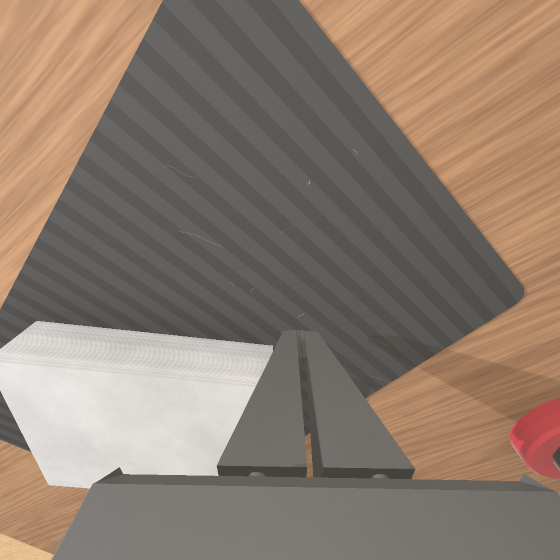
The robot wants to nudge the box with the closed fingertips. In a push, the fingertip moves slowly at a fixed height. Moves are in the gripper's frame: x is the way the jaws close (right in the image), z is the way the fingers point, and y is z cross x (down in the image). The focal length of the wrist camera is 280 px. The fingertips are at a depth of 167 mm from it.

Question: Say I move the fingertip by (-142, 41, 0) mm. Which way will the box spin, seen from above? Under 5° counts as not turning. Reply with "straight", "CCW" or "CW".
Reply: CCW

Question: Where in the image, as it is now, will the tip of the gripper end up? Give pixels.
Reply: (86, 378)

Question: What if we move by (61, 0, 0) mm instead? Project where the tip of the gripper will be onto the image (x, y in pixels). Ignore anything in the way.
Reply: (403, 334)

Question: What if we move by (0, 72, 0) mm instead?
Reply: (296, 412)
